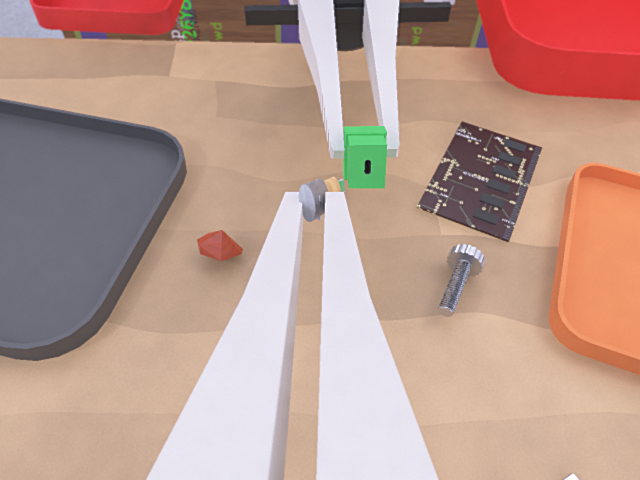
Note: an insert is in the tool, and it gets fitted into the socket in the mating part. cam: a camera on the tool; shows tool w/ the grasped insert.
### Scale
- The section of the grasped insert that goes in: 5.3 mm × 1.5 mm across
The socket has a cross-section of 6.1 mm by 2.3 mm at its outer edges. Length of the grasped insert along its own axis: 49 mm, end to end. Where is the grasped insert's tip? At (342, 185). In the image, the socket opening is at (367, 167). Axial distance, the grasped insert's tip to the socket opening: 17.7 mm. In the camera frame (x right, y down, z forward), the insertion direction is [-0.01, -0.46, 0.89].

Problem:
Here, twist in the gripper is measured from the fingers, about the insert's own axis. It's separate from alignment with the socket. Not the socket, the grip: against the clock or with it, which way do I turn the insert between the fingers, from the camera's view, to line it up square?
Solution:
with

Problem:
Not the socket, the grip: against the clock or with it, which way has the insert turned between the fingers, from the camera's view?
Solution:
against

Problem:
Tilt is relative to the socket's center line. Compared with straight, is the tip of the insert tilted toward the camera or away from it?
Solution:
The tip is tilted 18° away from the camera.

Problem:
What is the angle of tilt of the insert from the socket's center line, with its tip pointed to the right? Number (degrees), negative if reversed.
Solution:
12

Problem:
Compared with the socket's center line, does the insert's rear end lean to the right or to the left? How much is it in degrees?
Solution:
left, 12 degrees

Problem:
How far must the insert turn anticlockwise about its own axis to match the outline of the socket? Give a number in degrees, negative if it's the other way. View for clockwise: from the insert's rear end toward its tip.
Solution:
-11

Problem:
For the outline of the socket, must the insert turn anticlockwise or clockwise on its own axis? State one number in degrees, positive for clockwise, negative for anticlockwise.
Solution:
11
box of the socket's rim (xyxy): [364, 160, 370, 173]
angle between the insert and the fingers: 25 degrees
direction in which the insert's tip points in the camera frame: [0.26, -0.20, 0.94]
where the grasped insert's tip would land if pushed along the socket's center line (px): (340, 170)
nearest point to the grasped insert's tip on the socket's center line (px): (371, 182)
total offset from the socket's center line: 11.5 mm
